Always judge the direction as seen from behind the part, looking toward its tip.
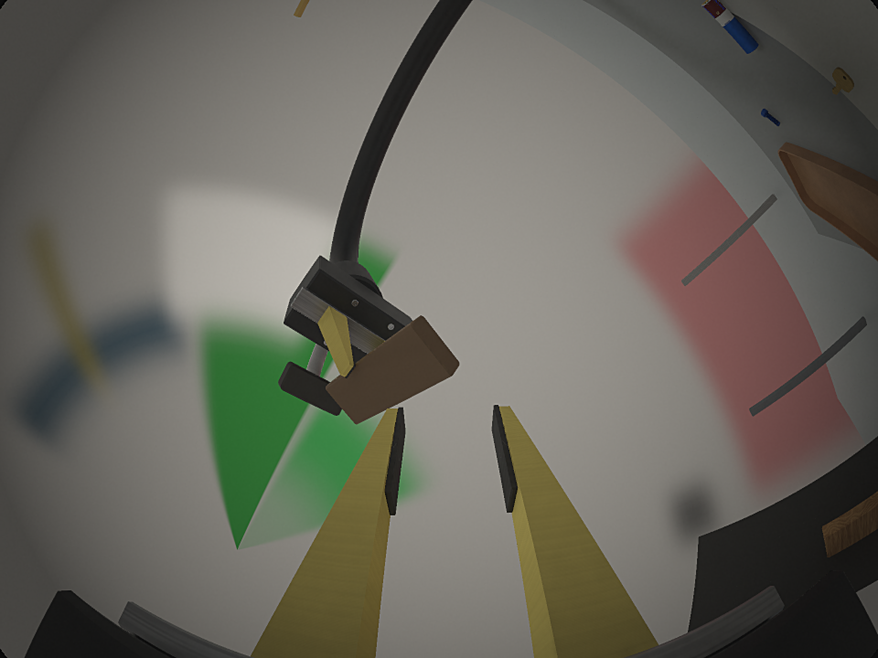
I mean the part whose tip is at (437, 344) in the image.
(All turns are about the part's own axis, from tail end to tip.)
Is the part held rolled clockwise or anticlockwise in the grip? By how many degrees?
anticlockwise, 27°
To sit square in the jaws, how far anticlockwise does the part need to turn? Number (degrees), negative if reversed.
-27
